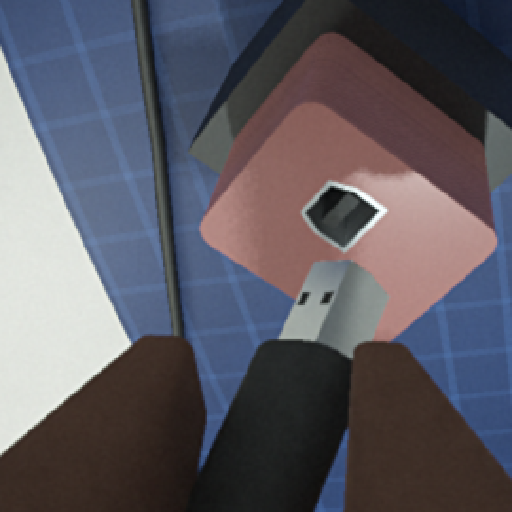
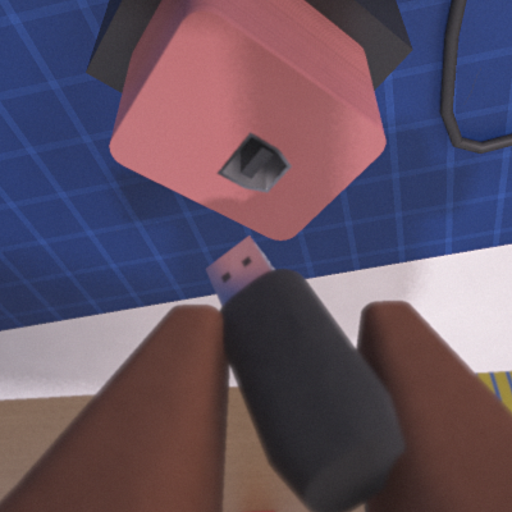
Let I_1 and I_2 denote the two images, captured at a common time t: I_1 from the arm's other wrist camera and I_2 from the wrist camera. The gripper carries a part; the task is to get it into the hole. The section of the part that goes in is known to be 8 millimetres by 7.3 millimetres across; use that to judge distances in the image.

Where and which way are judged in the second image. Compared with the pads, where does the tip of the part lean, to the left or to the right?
left

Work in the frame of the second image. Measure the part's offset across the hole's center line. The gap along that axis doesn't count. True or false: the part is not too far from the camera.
False

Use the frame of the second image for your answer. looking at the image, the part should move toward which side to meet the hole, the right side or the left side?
the right side

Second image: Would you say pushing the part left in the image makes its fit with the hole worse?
Yes

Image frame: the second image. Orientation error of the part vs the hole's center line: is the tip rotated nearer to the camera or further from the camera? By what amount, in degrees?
further, 20.6 deg

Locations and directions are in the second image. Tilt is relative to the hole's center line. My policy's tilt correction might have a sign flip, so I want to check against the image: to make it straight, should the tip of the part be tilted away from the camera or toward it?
The tip should be tilted toward the camera.

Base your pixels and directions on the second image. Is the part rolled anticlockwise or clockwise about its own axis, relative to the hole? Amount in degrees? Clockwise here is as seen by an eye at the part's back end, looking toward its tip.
clockwise, 23.9 deg

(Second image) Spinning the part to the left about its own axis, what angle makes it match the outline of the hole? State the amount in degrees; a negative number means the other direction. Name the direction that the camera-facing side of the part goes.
23.9
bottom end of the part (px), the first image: (348,277)
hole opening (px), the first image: (340,214)
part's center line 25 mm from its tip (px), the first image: (268,463)
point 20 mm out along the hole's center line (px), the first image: (326,304)
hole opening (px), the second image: (256,166)
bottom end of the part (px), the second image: (241,268)
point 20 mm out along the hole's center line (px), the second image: (257,256)
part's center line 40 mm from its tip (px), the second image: (349,464)
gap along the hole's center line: 19 mm
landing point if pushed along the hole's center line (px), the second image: (242,184)
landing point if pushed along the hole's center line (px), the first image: (359,194)

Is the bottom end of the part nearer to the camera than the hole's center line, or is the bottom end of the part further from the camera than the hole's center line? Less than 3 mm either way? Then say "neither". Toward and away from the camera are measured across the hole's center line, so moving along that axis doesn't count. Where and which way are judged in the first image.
nearer
